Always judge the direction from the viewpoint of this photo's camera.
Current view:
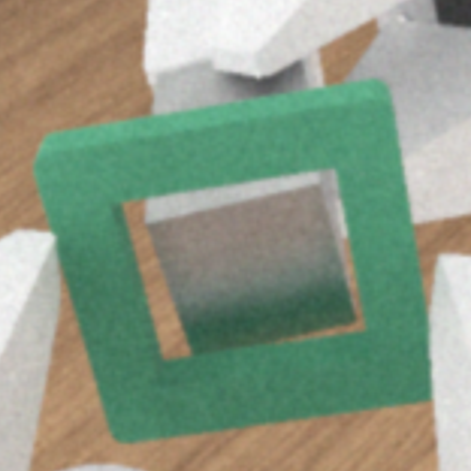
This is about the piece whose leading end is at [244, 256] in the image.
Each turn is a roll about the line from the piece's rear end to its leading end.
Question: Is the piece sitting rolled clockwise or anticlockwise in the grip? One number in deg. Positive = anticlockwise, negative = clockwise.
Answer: 14
